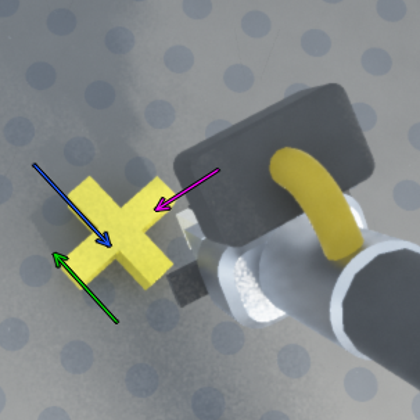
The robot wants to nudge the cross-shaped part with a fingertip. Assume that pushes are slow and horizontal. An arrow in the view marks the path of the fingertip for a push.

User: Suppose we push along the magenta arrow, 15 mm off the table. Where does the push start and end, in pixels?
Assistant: From (217, 170) to (156, 209)

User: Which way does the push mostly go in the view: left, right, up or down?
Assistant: left

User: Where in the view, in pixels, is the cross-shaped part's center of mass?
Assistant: (118, 234)

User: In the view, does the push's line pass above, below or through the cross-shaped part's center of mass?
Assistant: Through it

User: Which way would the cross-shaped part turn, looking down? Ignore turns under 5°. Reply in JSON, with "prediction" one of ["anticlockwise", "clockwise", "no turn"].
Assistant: {"prediction": "no turn"}
